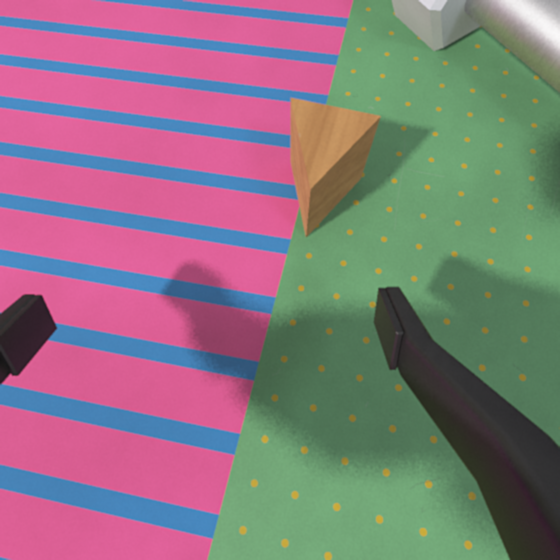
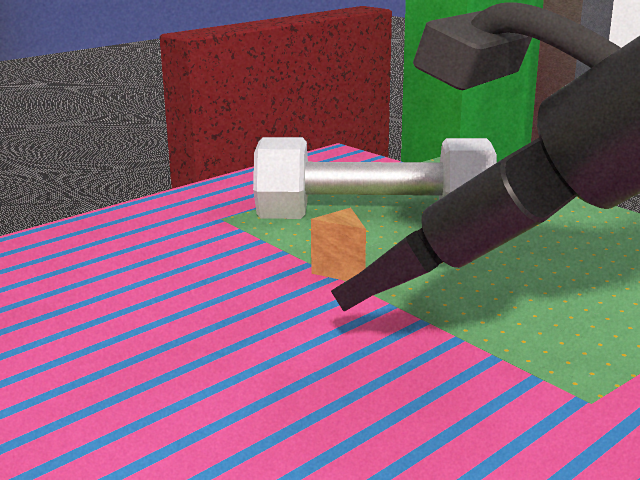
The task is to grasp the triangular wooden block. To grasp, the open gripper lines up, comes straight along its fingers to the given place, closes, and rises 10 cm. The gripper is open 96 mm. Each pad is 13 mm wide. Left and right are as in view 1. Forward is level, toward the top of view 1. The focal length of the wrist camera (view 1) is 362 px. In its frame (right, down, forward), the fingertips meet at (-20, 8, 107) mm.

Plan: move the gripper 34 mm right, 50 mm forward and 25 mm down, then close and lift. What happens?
It's held firmly, and lifts cleanly.

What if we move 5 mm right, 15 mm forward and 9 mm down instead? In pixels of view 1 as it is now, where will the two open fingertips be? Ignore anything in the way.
(90, 272) and (380, 265)

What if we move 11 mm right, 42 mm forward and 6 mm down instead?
(116, 196) and (393, 188)

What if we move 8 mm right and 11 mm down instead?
(97, 318) and (394, 312)
